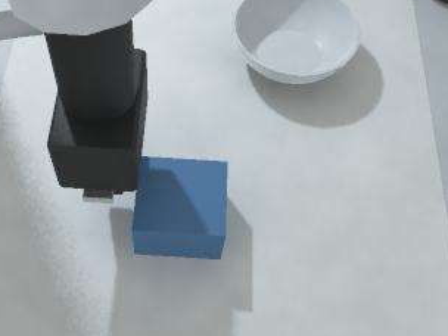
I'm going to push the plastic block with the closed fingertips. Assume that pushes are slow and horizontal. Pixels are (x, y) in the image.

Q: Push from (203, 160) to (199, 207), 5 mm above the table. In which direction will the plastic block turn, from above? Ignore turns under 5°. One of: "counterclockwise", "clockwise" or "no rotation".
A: clockwise
